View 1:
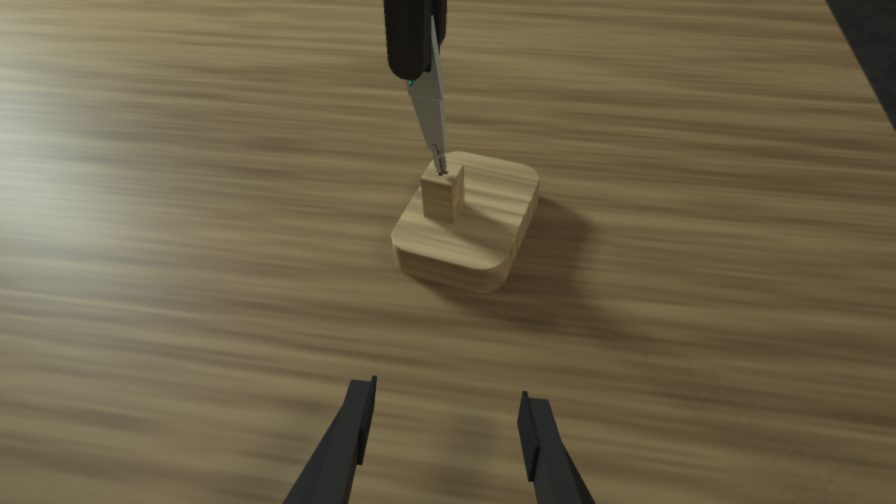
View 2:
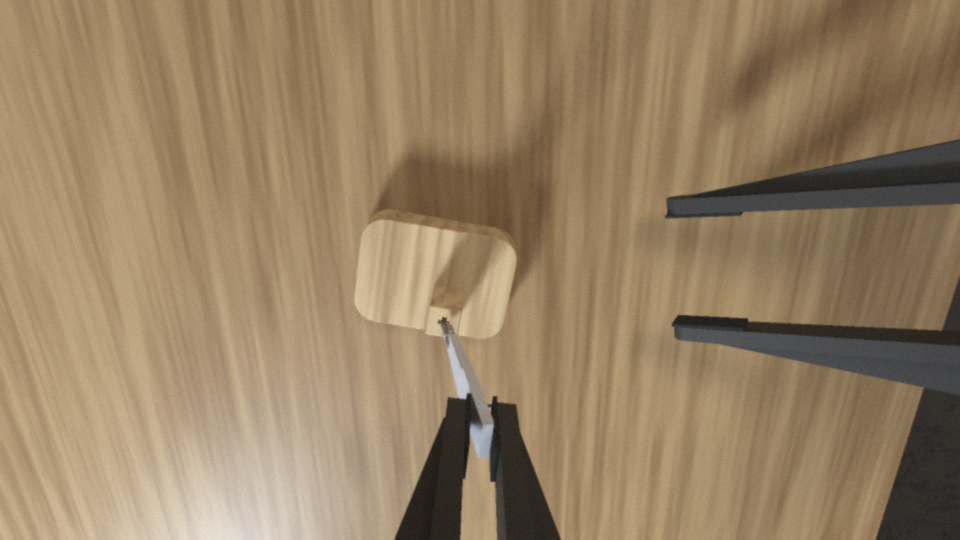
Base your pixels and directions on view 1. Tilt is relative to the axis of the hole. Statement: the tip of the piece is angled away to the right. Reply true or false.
true
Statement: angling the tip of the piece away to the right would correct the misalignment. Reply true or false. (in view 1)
false
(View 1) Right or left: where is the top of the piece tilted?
left
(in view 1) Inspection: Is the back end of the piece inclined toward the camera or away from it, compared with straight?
The back end is inclined 13° toward the camera.
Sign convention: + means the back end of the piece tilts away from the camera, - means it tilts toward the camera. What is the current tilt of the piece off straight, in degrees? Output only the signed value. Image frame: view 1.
-13
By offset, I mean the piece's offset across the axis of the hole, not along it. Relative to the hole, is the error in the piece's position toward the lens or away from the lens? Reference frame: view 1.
Toward the lens
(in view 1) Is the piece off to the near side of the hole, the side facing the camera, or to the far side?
near
